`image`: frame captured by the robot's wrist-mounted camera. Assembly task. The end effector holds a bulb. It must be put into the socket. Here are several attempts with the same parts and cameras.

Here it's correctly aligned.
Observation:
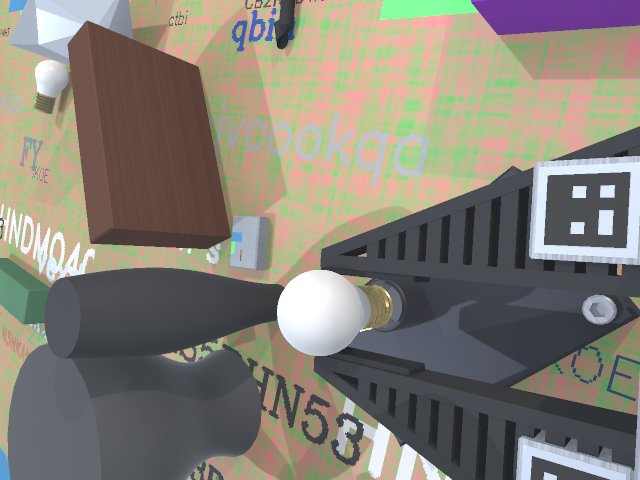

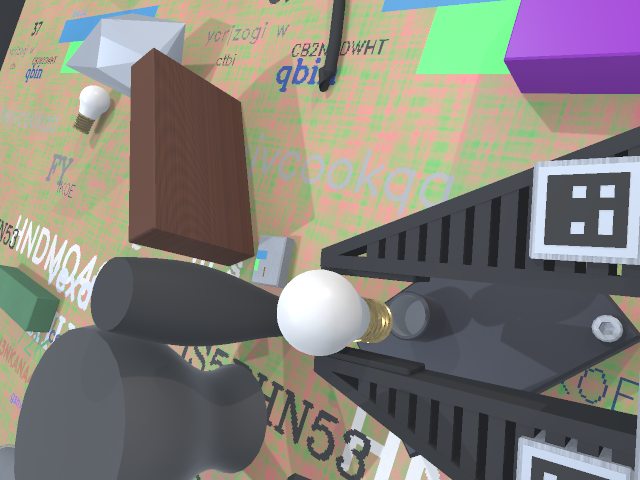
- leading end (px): [374, 321]
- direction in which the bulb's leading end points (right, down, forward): [0.61, 0.22, 0.76]
